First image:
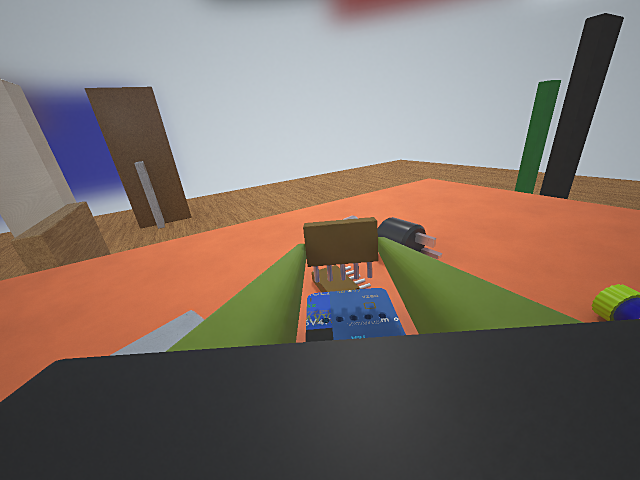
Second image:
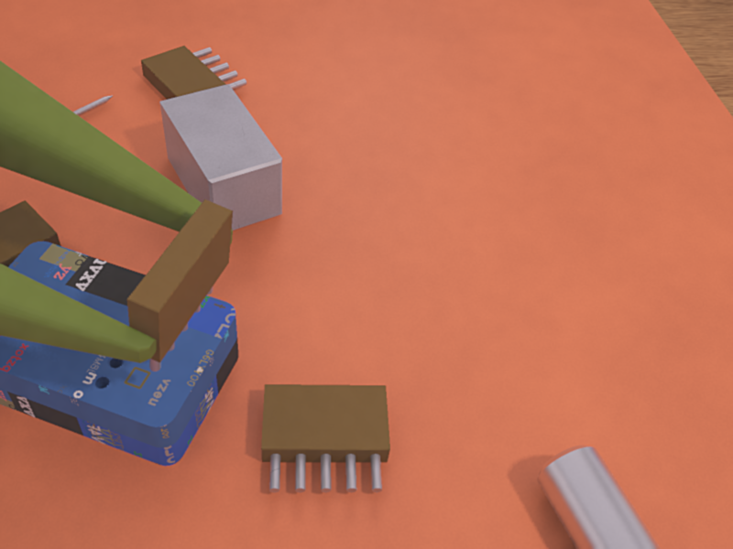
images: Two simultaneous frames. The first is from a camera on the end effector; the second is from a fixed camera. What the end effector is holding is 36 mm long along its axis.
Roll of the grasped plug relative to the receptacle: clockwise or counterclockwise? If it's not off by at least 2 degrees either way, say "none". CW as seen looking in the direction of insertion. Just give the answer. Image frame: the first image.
none

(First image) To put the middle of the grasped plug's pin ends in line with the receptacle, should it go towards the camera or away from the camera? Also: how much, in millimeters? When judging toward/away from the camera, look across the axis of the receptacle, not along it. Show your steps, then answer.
The first image: lower end at [343, 279], receptacle at [354, 317]
The second image: lower end at [182, 327], receptacle at [129, 342]
Let g be the gap along the axis, d the offset away from the first image's camera, and s the offset to the right in the first image
s ≈ -5.0 mm
In the first image it looks 22.4 mm out along the axis: 0.75 g + 0.66 d + 0.01 s = 22.4
In the second image it looks 0.5 mm out along the axis: 0.61 g - 0.58 d - 0.55 s = 0.5
Solving: g = 13.8 mm, d = 18.4 mm
So: 18.4 mm towards

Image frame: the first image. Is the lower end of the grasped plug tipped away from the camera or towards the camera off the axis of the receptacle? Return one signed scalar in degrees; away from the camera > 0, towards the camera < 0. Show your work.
If it were straight, the grasped plug would be seen about 57° from end-on
It's seen about 63° from end-on
Its back end leans 63 - 57 = 6° away from the camera, so its lower end points towards the camera
So: -6

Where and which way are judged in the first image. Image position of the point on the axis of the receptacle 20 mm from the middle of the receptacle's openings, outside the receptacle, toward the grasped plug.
[352, 287]

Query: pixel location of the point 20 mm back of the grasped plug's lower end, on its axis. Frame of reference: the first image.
[341, 248]

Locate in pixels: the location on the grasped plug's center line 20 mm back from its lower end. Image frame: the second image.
[182, 287]

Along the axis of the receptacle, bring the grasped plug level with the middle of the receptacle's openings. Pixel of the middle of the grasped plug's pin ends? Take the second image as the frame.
[186, 353]

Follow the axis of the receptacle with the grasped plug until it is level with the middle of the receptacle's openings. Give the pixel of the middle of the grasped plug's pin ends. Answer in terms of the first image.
[344, 297]
